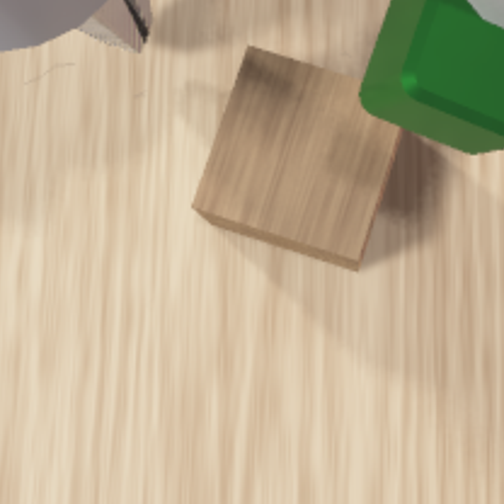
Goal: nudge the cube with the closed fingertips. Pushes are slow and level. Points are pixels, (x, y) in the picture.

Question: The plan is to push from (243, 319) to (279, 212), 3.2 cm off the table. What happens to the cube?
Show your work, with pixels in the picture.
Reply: In the picture, it goes mostly up.
The center of mass is at (305, 163). Projected to the push's height, it's at (302, 153).
The push's line passes through the center of mass.
Pushing up, through the center of mass, slides it with almost no turn.
Answer: It slides along with almost no turn.
